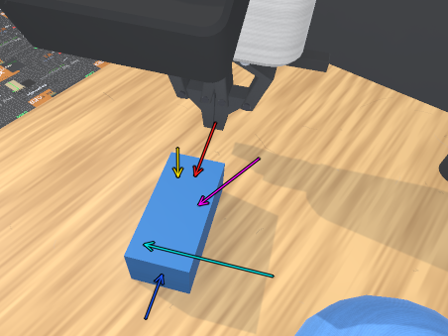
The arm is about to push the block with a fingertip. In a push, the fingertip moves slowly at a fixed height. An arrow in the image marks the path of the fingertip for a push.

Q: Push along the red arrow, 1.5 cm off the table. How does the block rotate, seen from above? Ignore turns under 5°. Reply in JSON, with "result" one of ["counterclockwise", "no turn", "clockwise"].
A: {"result": "no turn"}
